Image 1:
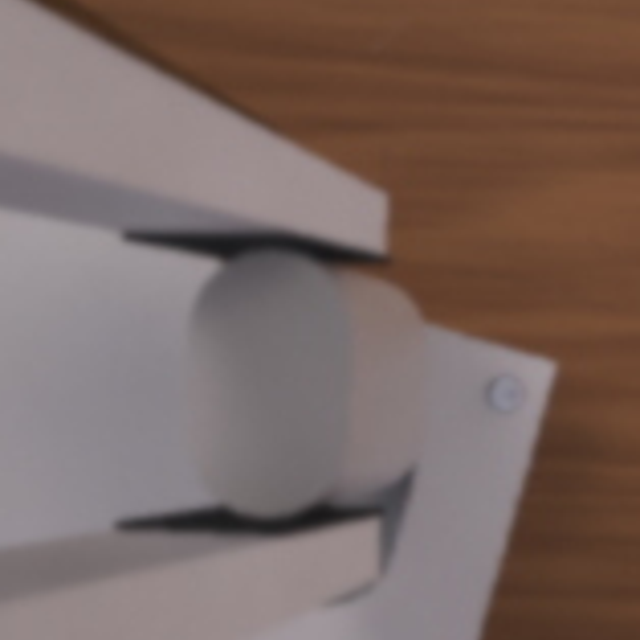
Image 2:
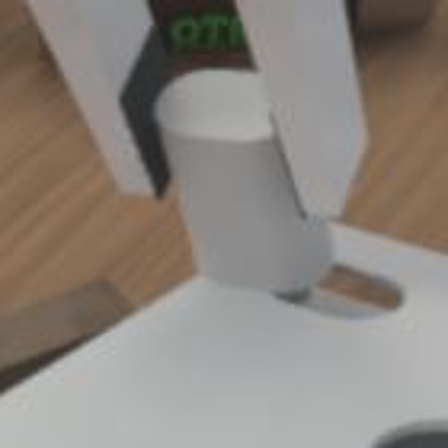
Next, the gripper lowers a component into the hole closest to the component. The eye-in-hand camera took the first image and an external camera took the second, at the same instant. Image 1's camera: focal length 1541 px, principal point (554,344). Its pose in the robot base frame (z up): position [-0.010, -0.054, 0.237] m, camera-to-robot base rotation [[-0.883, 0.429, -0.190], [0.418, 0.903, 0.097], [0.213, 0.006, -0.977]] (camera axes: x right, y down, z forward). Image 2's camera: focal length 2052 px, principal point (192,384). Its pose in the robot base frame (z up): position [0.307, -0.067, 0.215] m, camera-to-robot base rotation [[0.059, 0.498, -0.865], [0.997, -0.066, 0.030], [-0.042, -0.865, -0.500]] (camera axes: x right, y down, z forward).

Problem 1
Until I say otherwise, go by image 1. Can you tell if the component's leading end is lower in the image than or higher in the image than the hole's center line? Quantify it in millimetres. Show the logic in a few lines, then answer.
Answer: Leading end at (359,385), hole at (334,500)
Gap along the axis ≈ 3.1 mm
Pushed straight in, it lands at (356,384)
Its miss has a component of 115.6 px toward the top of the picture
Scale that way ≈ 8.22 px/mm
Offset = 115.6 / 8.22 = 14.1 mm
Final answer: 14.1 mm higher
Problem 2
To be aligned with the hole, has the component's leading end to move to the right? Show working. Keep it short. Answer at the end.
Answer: Leading end at (359,385), hole at (334,500)
Gap along the axis ≈ 3.1 mm
Pushed straight in, it lands at (356,384)
Its miss has a component of 22.5 px to the right
Scale that way ≈ 8.22 px/mm
Offset = 22.5 / 8.22 = 2.7 mm
Final answer: No
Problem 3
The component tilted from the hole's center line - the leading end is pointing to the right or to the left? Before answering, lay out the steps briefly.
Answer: Leading end at (359,385)
30 mm back along its center line: (285,383)
If it were straight, that would be at (385,394)
The difference has a component of 98.8 px to the left
At about 9.93 px/mm, that's 98.8 / 9.93 = 9.9 mm
Its rear end leans asin(9.9 / 30) = 19° that way, so its leading end points to the right
Final answer: Right
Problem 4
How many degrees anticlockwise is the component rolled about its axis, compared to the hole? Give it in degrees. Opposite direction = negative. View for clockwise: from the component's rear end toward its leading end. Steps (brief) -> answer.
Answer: Across its leading end, its midline runs from (356,491) to (361,278)
Matched to the hole, that would run from (329,487) to (388,282)
So it's rolled about 15° anticlockwise
Final answer: 15
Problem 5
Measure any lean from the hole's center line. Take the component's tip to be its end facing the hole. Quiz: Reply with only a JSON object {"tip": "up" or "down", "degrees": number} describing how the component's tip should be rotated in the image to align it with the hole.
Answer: {"tip": "up", "degrees": 2}
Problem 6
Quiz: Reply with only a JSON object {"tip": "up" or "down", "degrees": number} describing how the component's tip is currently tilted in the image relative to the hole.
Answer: {"tip": "down", "degrees": 2}
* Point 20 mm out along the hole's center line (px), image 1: (347,519)
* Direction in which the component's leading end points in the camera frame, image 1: [0.12, 0.03, 0.99]
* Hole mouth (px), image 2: (335,288)
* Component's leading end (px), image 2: (265,256)
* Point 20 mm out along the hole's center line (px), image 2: (334,185)
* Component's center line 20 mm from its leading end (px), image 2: (245,174)
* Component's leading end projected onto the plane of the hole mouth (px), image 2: (265,271)
